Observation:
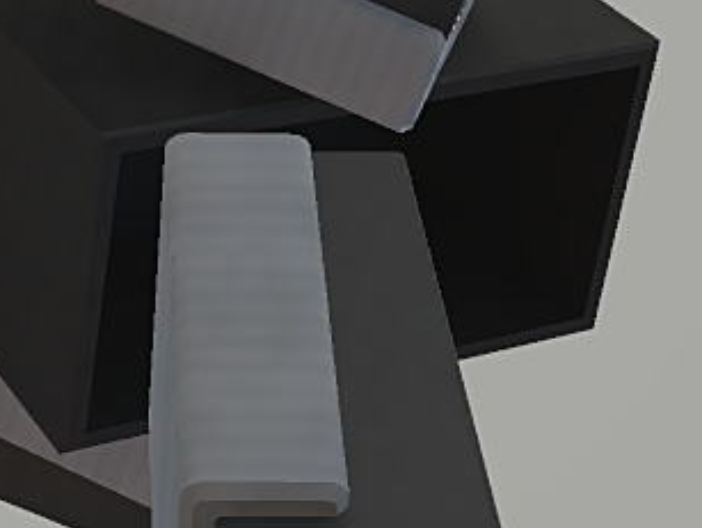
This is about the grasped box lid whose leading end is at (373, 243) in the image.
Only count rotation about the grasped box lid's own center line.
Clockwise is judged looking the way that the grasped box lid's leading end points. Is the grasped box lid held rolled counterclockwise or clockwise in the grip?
clockwise
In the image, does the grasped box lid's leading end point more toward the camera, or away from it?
toward
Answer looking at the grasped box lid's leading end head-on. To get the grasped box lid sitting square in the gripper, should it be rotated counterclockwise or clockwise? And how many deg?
7° clockwise
